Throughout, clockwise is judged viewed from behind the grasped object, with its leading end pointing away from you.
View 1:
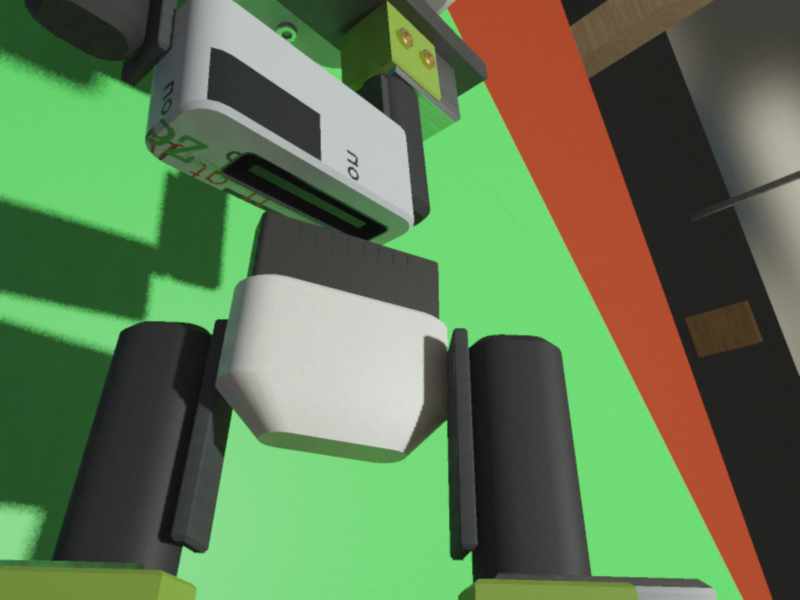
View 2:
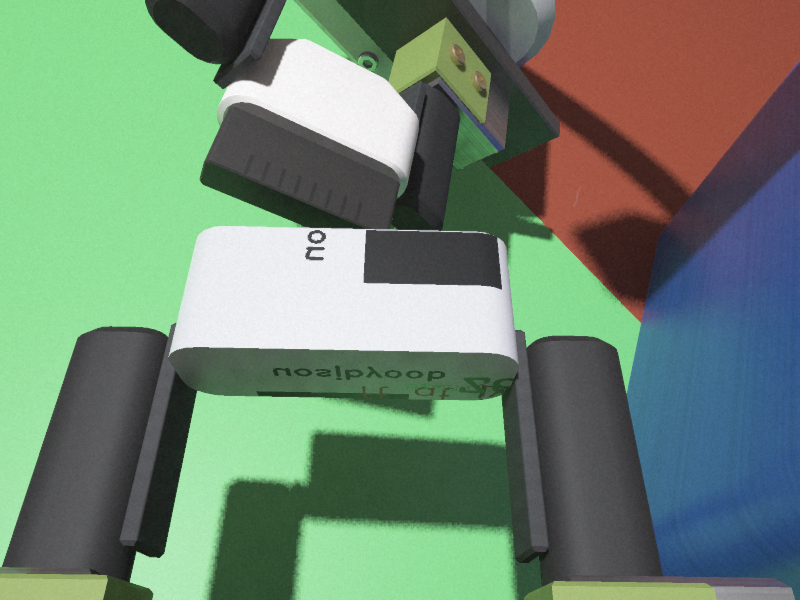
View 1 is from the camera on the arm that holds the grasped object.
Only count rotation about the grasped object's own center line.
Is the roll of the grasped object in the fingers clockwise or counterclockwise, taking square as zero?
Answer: clockwise
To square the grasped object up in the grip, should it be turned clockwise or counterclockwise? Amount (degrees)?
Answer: counterclockwise, 23 deg
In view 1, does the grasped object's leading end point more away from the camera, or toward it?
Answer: away
